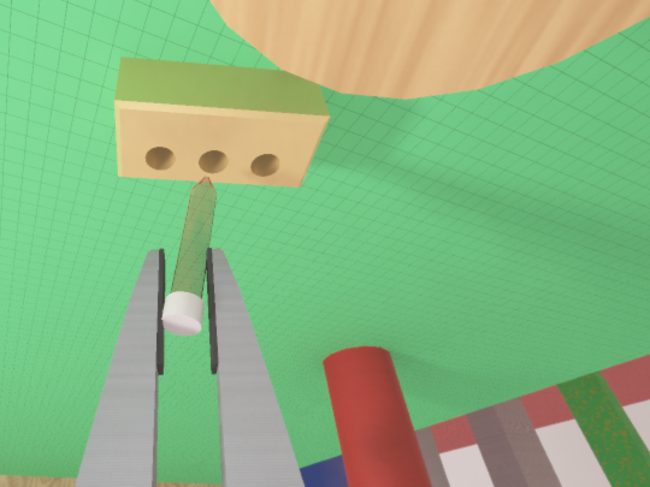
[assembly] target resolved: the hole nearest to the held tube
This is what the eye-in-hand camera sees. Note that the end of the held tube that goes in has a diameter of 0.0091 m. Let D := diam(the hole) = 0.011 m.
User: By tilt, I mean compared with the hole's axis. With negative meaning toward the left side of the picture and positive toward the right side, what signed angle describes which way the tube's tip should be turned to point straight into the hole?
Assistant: -9°
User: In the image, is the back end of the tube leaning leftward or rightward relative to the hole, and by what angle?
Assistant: Leftward, 9°
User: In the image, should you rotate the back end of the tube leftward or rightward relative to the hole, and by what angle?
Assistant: Rightward, 9°
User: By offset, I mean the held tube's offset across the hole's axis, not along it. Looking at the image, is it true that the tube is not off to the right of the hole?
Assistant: Yes
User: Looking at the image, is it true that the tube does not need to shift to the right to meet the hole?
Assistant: No
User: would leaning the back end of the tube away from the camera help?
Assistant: yes
